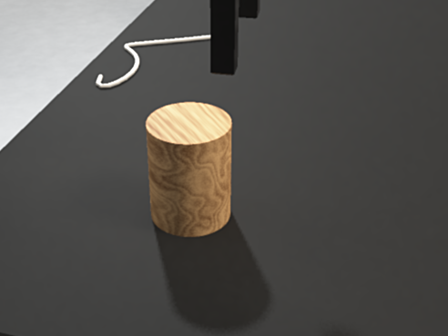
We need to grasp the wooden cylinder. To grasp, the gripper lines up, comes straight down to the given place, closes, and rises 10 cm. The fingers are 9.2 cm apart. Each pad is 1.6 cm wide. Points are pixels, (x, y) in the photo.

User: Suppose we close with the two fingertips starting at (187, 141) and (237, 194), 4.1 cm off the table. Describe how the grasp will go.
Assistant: It's held firmly, and lifts cleanly.
